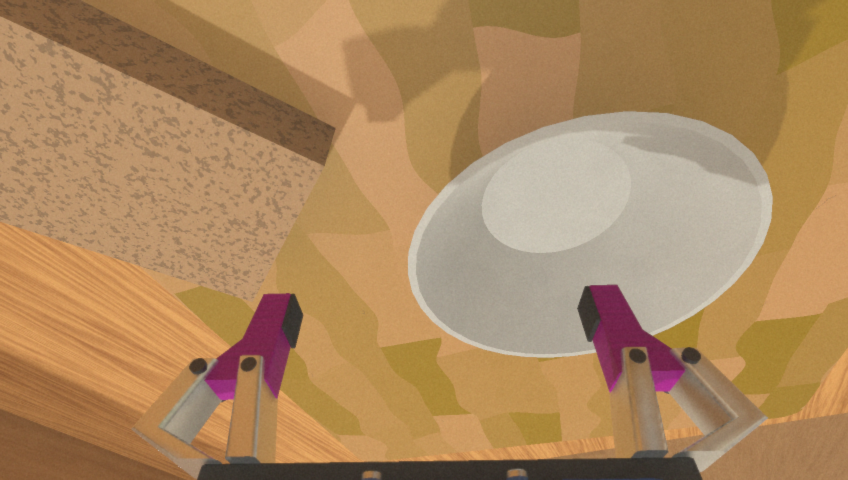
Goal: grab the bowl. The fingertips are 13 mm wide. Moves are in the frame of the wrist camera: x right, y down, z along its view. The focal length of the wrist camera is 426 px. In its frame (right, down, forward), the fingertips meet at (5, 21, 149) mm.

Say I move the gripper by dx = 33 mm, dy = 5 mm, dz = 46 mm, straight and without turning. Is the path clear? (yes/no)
yes

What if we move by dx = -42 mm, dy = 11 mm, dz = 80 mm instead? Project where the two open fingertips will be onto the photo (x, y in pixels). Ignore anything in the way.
(264, 303) and (445, 298)

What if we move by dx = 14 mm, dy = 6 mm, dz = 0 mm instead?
(340, 321) and (621, 314)

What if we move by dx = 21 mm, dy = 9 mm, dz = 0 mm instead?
(358, 330) and (640, 323)

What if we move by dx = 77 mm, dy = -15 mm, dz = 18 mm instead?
(507, 258) and (761, 251)

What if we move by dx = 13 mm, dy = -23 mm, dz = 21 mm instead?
(346, 238) and (593, 230)

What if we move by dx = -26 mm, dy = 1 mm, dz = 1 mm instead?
(228, 306) and (505, 299)
